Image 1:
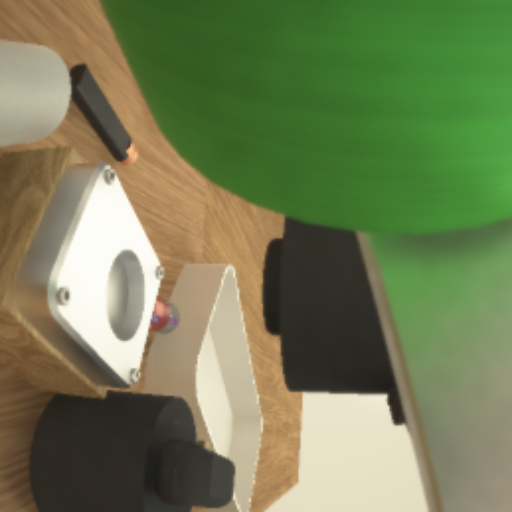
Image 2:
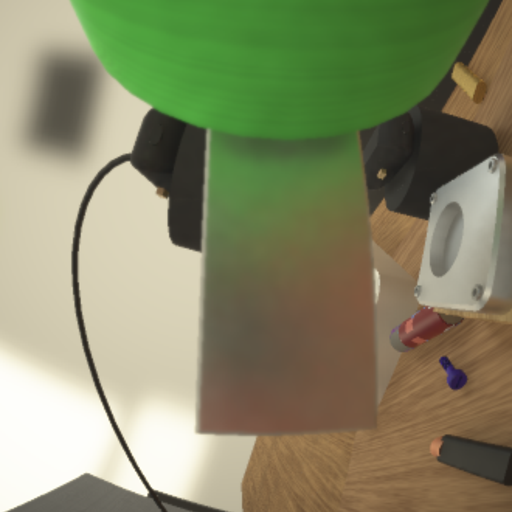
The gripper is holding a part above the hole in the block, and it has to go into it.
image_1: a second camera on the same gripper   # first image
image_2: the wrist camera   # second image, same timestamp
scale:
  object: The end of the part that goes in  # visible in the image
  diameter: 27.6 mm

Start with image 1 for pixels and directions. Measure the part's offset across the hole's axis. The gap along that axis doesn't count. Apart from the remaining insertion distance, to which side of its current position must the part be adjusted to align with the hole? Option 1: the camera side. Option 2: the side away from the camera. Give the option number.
2
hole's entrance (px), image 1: (127, 295)
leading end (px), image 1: (270, 286)
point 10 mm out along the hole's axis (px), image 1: (155, 296)
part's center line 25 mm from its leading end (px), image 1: (360, 289)
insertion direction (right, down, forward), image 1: [-1.00, -0.03, 0.09]
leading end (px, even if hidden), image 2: (335, 200)
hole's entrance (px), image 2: (445, 239)
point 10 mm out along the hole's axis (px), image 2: (423, 234)
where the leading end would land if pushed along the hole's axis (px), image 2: (458, 231)
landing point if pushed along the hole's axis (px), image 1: (113, 282)
